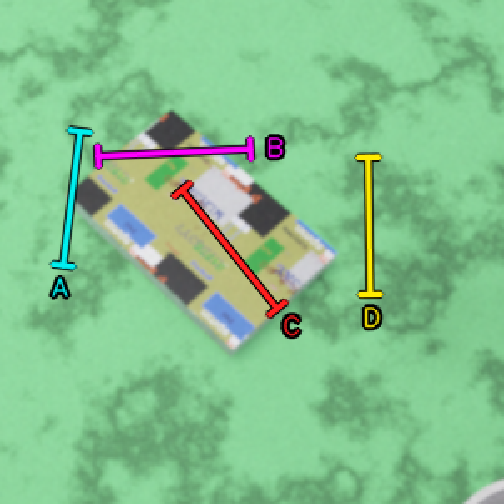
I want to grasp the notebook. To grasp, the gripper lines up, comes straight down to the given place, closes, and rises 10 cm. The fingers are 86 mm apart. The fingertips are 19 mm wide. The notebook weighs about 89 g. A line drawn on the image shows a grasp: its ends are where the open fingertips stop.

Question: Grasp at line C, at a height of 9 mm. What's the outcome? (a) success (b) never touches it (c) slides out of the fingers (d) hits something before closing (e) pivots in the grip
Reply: d
